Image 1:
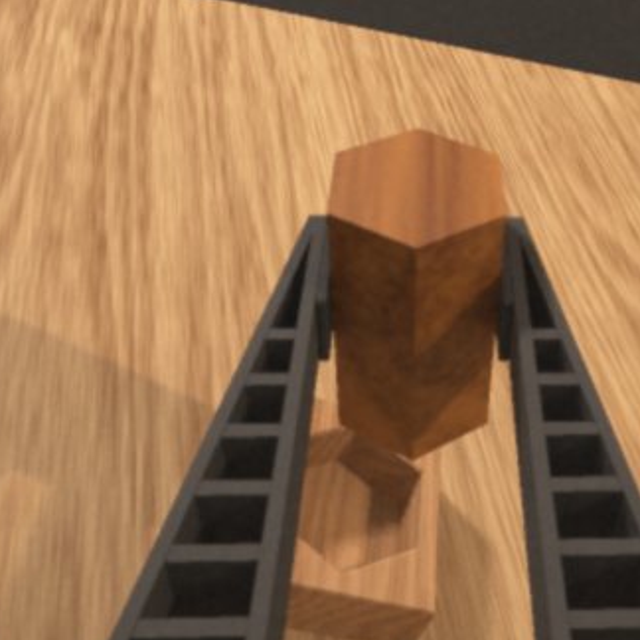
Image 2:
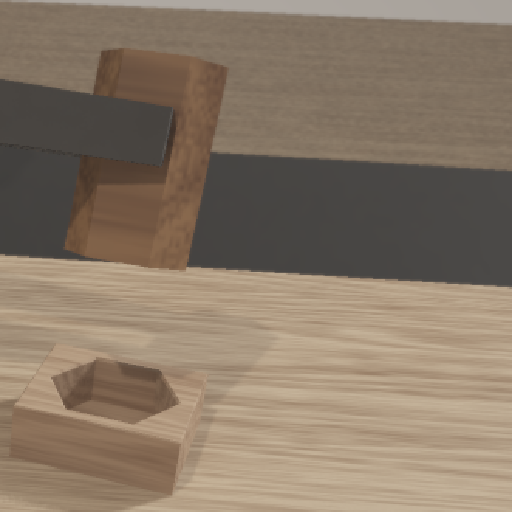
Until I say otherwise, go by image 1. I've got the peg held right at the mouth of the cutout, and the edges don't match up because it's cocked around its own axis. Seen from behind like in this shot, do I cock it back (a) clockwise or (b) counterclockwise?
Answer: a
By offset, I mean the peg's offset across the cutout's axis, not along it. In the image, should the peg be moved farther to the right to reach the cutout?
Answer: No
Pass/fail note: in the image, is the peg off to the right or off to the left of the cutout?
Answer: Off to the right
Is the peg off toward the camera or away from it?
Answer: toward
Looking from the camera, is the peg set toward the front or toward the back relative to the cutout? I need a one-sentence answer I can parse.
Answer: It is set toward the front.
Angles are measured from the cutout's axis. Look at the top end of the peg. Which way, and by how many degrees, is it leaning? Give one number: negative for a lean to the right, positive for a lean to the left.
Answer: +18°
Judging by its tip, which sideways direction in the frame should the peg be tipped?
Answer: Left
